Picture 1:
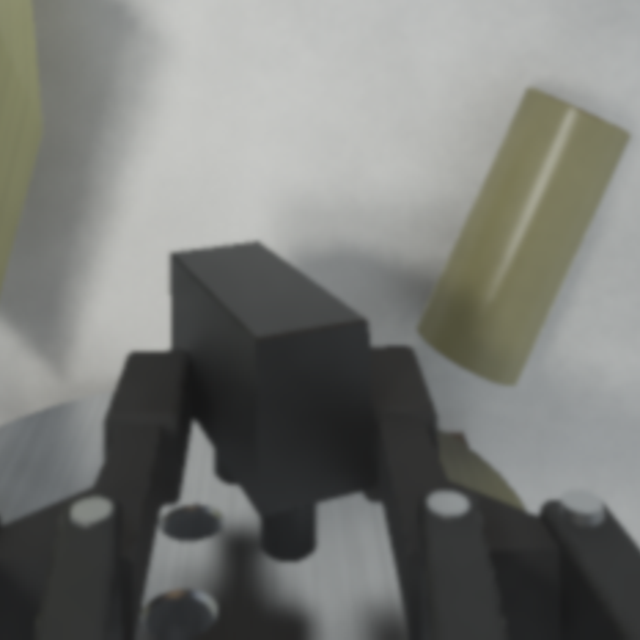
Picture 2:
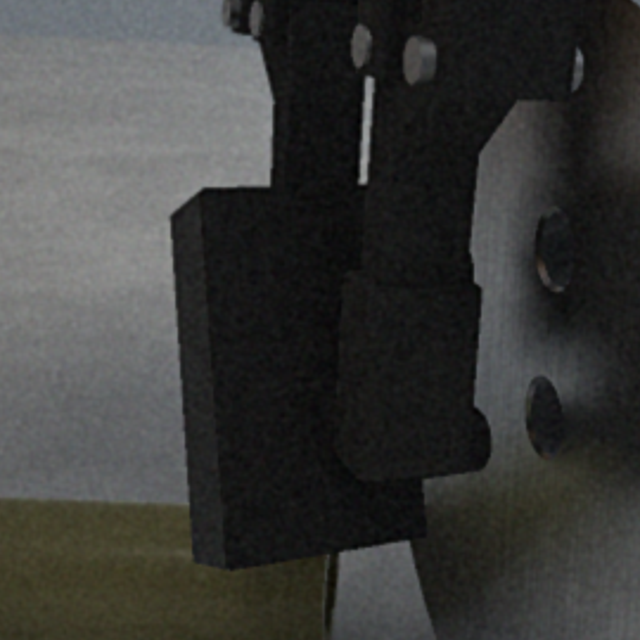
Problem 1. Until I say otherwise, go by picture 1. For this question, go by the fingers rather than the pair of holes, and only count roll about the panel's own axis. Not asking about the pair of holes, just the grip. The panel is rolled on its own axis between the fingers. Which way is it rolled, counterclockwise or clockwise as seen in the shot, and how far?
Counterclockwise, 21°
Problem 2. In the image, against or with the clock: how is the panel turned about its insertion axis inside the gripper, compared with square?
against the clock
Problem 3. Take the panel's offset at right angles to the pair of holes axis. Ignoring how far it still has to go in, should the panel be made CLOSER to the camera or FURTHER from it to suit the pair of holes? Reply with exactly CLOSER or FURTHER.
CLOSER
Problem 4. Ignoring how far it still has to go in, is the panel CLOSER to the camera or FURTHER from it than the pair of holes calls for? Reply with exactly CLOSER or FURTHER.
FURTHER
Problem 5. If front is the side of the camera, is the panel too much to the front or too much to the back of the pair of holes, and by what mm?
Too much to the back, 4.8 mm.
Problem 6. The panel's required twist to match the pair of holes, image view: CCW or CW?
CW
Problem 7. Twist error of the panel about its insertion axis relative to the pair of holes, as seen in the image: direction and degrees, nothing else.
counterclockwise 21°
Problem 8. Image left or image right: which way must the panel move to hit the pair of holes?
Image left
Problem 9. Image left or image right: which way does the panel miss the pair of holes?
Image right
